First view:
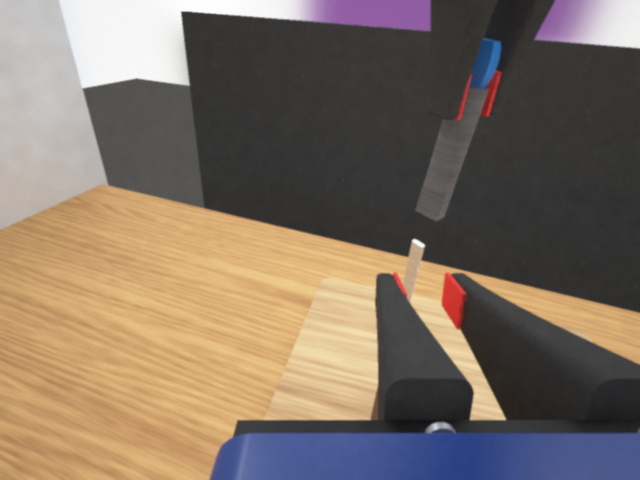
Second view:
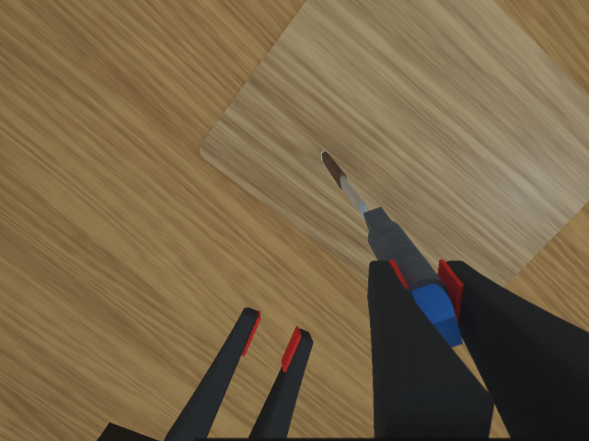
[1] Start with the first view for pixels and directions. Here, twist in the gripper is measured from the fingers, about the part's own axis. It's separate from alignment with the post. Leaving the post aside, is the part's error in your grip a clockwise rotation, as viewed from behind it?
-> No
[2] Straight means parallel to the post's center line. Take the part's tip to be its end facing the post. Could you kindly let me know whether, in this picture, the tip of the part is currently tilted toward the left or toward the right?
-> The tip is tilted toward the left.
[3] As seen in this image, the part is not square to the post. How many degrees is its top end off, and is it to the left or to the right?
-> 4 degrees, to the right
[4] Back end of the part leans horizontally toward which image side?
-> Right
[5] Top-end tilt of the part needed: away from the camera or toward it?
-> The top end needs tilting 2° away from the camera.
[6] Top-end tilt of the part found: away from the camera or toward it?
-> The top end is tilted 2° toward the camera.
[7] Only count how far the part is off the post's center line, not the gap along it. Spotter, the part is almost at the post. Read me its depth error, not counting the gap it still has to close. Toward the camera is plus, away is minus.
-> -0.7 mm
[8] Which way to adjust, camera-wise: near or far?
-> Near.
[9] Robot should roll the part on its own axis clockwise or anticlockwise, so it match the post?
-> clockwise
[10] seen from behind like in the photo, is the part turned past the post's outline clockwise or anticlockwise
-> anticlockwise
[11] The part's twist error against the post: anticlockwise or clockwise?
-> The twist error is anticlockwise.
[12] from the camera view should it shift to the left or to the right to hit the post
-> to the left
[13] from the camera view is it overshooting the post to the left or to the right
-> to the right
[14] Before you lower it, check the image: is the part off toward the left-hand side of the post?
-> No
